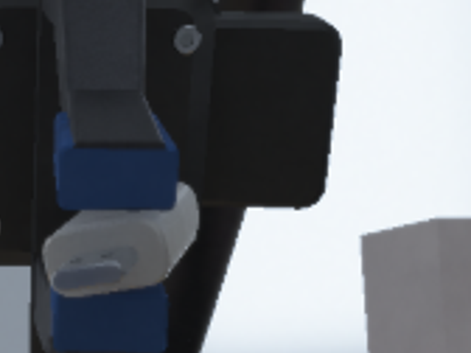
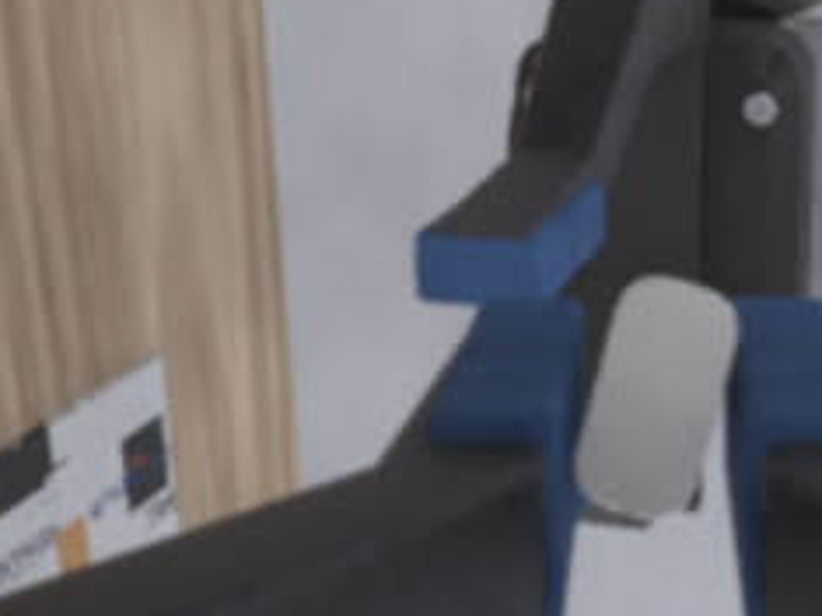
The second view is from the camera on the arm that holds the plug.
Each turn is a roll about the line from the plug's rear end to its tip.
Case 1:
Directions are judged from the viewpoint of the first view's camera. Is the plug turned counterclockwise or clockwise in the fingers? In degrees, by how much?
Counterclockwise, 16°
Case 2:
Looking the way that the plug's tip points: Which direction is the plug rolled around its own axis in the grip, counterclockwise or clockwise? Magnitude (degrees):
Clockwise, 16°
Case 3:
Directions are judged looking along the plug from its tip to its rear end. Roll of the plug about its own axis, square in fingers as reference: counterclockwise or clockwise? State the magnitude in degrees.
Counterclockwise, 16°
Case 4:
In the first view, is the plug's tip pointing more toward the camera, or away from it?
Toward
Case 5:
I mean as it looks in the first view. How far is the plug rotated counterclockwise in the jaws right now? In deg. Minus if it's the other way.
+16
